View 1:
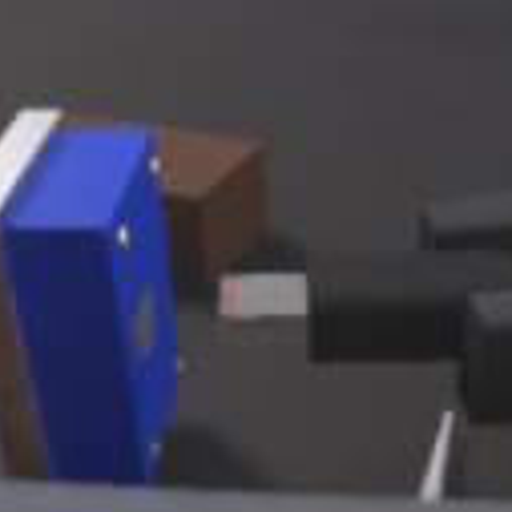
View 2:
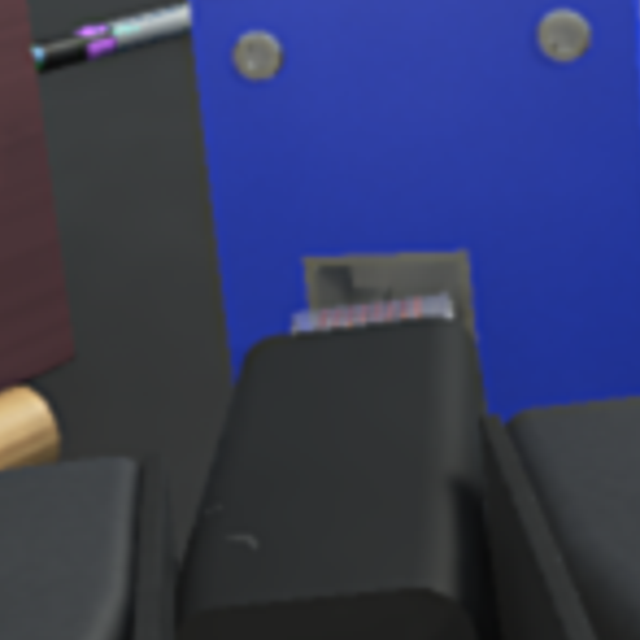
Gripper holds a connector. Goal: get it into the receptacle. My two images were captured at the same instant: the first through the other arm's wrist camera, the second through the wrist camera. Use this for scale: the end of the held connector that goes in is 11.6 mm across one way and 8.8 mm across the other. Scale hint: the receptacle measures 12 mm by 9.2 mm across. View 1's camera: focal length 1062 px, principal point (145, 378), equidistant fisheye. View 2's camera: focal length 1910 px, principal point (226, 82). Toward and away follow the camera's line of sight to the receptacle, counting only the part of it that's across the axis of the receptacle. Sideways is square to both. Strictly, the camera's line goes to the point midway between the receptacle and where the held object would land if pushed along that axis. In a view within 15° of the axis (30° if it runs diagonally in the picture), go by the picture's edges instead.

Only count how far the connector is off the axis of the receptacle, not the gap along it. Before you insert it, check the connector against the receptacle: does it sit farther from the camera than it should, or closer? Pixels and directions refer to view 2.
Closer
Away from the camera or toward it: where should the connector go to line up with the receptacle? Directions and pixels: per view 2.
Away from it
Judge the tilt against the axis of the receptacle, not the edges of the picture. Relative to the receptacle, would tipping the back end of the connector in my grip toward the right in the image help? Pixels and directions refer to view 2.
No
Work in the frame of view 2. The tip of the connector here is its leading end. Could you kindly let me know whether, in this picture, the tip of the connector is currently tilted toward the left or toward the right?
The tip is tilted toward the left.
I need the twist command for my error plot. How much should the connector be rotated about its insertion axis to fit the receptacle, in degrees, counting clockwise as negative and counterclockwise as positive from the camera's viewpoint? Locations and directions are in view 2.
-3°
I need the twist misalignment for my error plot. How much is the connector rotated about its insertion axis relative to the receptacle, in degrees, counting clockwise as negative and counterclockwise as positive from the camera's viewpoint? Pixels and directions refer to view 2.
3°
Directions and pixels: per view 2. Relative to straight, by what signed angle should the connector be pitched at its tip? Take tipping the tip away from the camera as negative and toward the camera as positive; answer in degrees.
+2°
